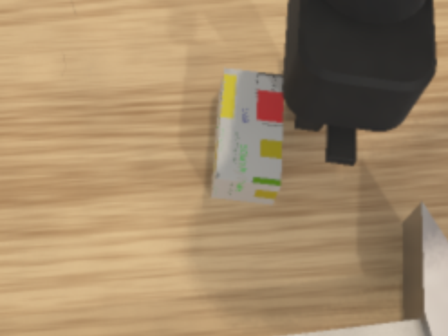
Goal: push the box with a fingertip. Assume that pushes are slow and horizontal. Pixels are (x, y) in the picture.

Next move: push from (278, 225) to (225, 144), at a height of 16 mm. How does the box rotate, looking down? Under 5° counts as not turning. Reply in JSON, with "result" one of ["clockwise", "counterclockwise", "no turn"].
{"result": "clockwise"}
